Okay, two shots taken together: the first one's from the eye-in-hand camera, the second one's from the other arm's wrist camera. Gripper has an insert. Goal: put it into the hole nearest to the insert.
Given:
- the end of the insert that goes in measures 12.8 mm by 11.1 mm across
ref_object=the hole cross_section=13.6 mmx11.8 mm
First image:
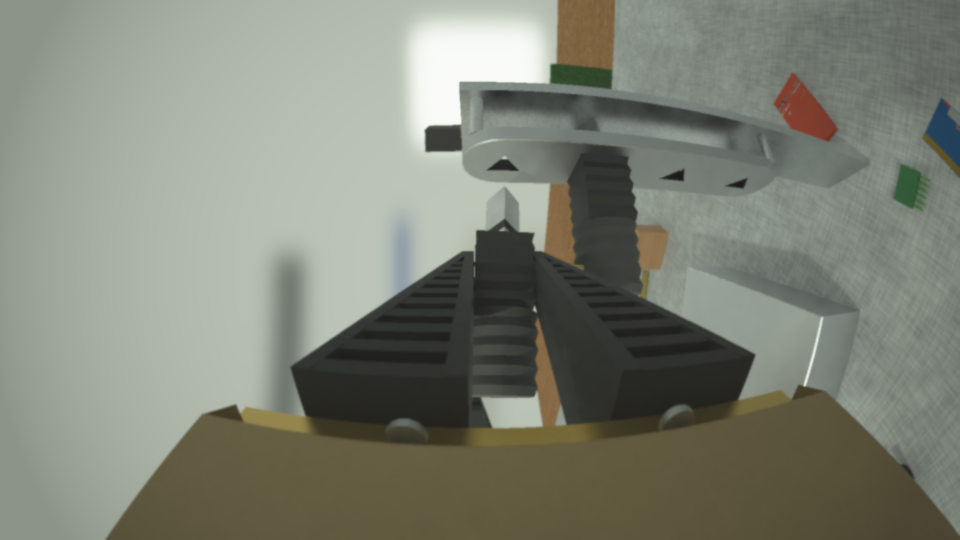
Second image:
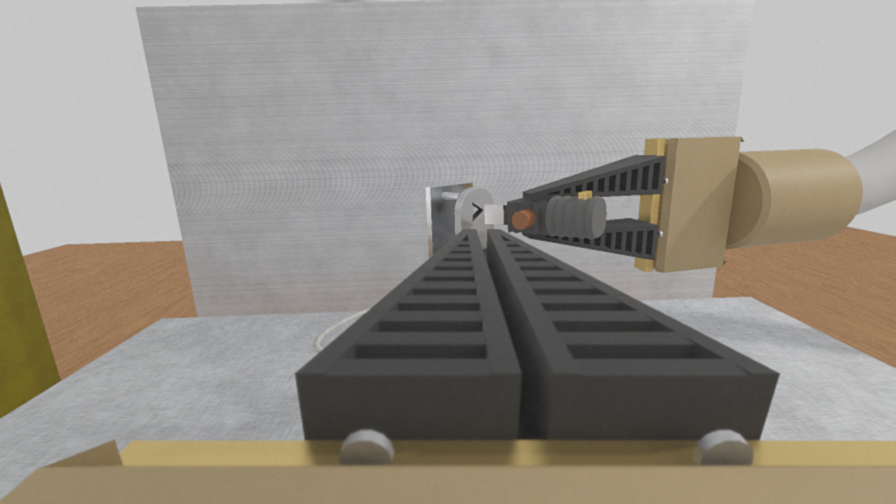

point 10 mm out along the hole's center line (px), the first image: x=504, y=188
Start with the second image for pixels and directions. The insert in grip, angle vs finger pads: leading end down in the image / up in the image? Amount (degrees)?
down, 2.5°
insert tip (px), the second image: x=487, y=213
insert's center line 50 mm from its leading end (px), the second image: x=559, y=216
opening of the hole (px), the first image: x=503, y=165
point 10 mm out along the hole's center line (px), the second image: x=487, y=212
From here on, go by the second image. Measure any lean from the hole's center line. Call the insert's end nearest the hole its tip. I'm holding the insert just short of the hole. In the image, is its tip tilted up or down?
Down
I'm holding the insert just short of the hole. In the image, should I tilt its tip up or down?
Up
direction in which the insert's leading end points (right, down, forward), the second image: [-0.80, -0.08, 0.59]
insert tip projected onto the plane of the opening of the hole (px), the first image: x=502, y=168
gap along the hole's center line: 12.1 mm
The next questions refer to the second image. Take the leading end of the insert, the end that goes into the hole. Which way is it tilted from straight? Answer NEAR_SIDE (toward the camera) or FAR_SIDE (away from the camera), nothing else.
NEAR_SIDE
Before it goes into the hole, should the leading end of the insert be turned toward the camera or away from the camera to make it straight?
away
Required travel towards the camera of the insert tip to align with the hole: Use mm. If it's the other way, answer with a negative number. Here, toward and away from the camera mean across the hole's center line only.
-2.1
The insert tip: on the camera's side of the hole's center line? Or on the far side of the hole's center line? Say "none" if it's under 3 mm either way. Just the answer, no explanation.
none
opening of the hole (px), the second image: x=476, y=211
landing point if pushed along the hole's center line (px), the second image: x=474, y=211
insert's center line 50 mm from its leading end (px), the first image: x=501, y=325
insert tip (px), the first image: x=503, y=196
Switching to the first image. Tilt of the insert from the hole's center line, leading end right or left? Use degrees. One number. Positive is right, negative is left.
1.7
